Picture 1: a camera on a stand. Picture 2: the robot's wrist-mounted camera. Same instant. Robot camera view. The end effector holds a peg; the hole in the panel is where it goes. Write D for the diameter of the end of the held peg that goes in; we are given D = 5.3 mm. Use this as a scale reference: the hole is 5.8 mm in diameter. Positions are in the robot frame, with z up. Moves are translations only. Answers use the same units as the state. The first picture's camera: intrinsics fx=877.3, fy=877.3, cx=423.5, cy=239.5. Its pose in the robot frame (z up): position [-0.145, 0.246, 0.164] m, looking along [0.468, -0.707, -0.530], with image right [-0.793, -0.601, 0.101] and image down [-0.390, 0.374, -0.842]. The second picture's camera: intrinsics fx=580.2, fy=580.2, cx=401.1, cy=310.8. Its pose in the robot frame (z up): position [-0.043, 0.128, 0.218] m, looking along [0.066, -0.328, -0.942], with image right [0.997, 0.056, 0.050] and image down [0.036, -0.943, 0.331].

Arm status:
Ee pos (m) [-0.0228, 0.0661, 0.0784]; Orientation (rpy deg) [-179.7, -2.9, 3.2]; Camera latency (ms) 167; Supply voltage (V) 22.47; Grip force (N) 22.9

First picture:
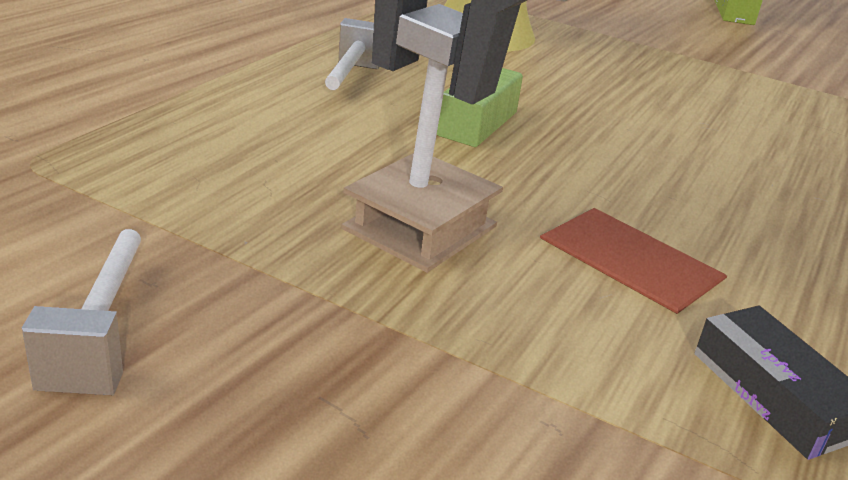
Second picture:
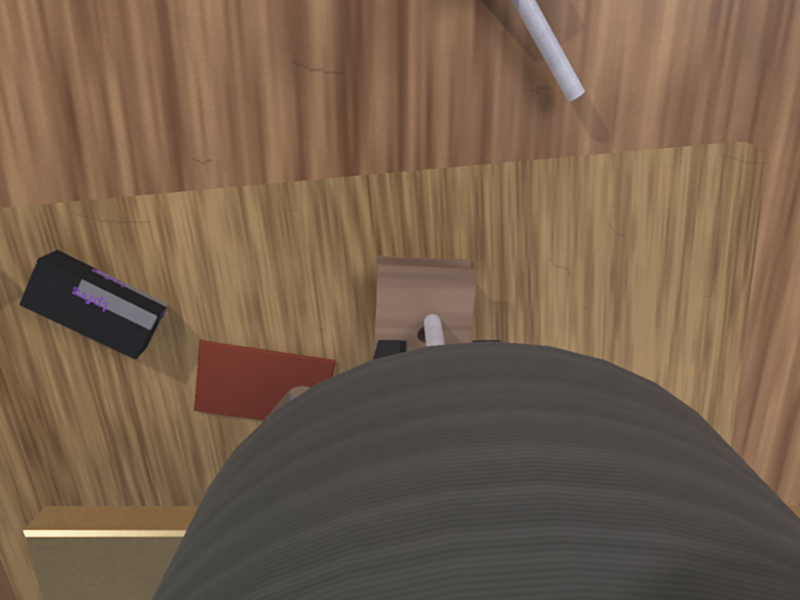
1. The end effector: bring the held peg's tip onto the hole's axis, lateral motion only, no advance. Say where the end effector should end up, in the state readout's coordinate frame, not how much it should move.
[-0.0244, 0.0615, 0.0784]
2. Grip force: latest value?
22.9 N
